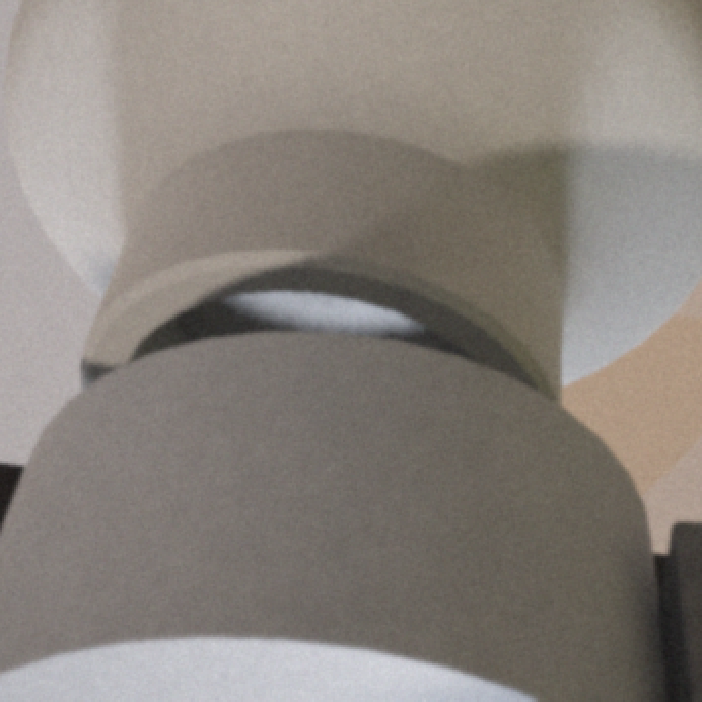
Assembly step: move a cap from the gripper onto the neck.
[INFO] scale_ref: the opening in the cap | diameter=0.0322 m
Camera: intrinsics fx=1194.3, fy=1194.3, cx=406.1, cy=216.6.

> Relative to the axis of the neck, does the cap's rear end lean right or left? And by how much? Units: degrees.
Right, 1.7°
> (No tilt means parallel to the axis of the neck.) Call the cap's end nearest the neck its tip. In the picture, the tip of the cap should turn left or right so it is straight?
right
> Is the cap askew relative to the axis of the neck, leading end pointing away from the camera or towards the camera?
Away
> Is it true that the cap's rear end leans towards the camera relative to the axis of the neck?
Yes
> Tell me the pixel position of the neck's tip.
(317, 428)
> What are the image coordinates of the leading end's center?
(335, 545)
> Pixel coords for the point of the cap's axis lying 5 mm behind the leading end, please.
(325, 624)
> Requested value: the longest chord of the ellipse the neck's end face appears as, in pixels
467 px
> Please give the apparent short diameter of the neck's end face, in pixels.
280 px
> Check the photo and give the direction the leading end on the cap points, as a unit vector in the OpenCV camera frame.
[0.07, -0.64, 0.76]
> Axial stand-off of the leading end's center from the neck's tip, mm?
8.1 mm
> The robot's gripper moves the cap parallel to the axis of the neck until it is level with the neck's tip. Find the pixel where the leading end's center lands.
(354, 431)
